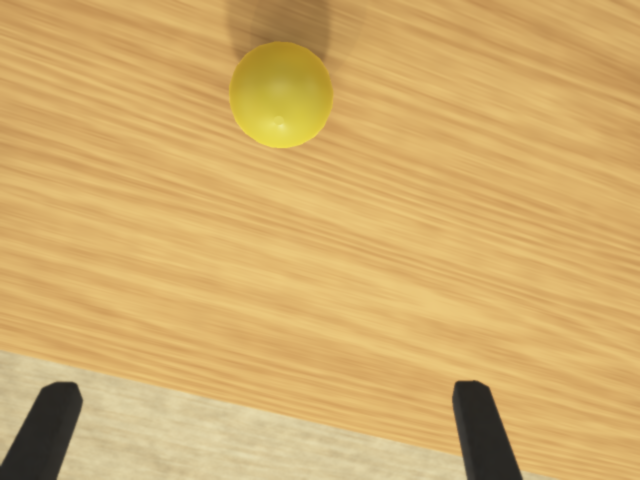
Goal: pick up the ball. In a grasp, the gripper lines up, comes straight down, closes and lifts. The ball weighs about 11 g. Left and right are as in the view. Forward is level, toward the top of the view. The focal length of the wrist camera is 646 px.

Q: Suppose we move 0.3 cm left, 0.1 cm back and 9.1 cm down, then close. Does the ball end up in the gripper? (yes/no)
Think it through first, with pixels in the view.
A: Open fingertips: (162, 143) and (393, 142)
Their height above the table: 3.8 cm
Way in: clear.
Between the pads: nothing. They close 0.5 cm short of it.
Answer: no

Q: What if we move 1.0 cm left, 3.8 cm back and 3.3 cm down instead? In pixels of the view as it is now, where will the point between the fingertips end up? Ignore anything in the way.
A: (244, 381)
